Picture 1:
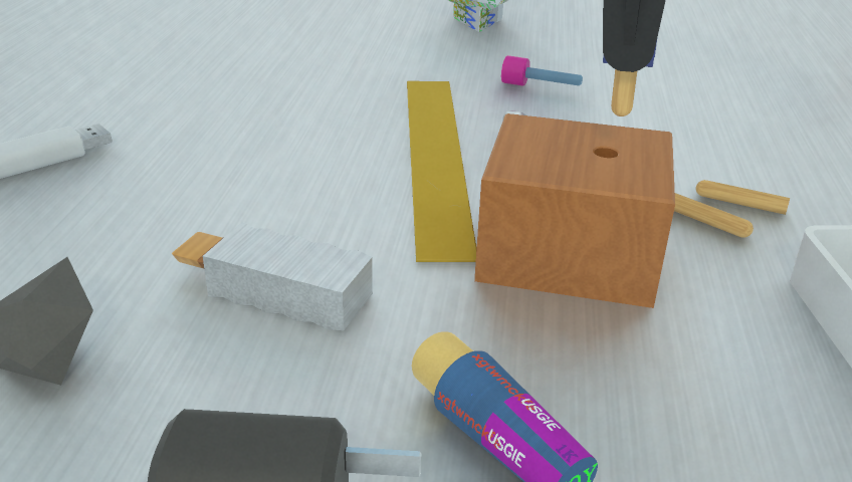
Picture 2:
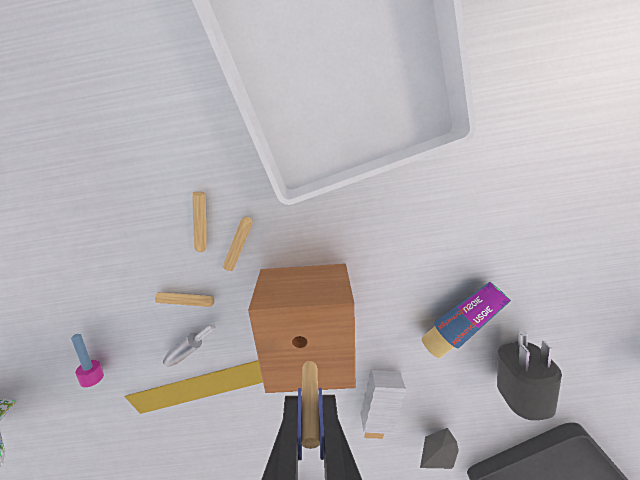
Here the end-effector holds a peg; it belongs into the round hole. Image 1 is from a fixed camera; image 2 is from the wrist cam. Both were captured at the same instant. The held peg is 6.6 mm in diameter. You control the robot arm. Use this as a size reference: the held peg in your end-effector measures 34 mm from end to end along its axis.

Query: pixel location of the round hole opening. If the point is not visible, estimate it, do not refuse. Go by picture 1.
(606, 151)
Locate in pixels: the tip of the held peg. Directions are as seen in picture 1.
(620, 115)
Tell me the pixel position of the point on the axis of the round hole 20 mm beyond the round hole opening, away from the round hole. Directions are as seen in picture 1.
(614, 94)
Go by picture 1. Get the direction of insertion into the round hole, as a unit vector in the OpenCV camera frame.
[-0.02, 0.85, 0.53]
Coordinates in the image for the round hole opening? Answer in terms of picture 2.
(299, 342)
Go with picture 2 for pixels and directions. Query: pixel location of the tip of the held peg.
(309, 362)
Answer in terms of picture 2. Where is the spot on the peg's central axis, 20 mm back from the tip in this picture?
(310, 405)
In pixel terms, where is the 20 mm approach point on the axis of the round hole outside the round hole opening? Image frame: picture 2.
(298, 376)
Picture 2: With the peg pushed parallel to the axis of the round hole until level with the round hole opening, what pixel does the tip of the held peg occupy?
(309, 338)
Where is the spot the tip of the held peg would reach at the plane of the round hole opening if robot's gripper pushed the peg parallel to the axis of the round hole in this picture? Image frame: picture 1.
(613, 160)
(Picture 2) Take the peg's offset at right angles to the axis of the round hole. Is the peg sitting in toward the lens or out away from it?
in
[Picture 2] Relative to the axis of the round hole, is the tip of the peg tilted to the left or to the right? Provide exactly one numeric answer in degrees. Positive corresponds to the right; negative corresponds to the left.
-0.9
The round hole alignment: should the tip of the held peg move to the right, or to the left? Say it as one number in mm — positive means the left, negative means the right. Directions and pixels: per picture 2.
5.0
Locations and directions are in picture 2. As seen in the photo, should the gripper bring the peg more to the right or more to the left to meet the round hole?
It should bring it more to the left.
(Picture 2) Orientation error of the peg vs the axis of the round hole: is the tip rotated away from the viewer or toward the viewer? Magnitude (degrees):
1.8° toward
